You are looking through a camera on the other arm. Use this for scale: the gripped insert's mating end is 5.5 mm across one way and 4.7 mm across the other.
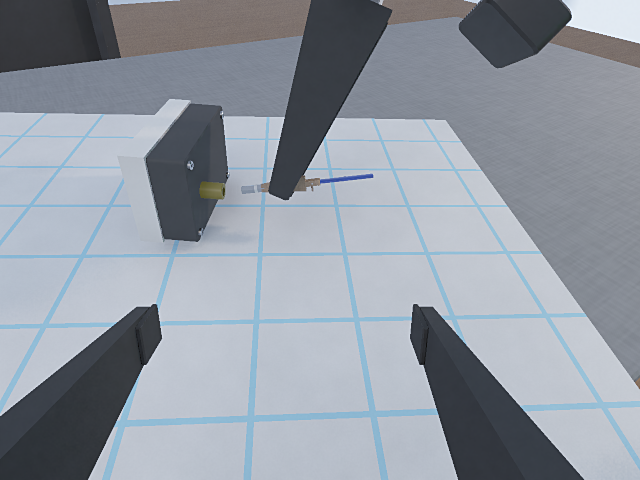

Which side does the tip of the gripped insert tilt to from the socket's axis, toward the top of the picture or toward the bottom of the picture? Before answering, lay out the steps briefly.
Tip at (241,190)
50 mm back along its center line: (317,181)
If it were straight, that would be at (318,196)
The difference has a component of 14.5 px toward the top of the picture
At about 1.55 px/mm, that's 14.5 / 1.55 = 9.4 mm
Its rear end leans asin(9.4 / 50) = 11° that way, so its tip points toward the bottom of the picture
Answer: down
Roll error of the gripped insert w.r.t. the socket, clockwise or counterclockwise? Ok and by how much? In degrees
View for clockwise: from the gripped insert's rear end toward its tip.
Can't tell exactly from this view: somewhere between 50° clockwise and 5° counterclockwise. A closer look or another angle would help.
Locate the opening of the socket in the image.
(223,191)
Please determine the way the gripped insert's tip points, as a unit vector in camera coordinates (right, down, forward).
[-0.99, 0.11, 0.04]
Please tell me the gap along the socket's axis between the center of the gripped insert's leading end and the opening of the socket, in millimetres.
11.2 mm
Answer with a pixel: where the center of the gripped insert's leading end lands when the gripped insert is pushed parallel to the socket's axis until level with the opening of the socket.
(224,188)
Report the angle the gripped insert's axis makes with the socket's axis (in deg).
11°
